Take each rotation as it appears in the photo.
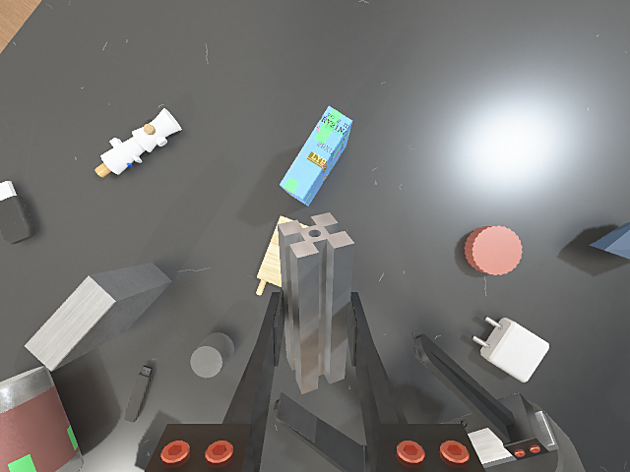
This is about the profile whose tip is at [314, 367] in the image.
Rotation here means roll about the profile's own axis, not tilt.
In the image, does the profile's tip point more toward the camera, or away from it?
away
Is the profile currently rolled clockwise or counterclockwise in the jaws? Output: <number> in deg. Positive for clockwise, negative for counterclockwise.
-22
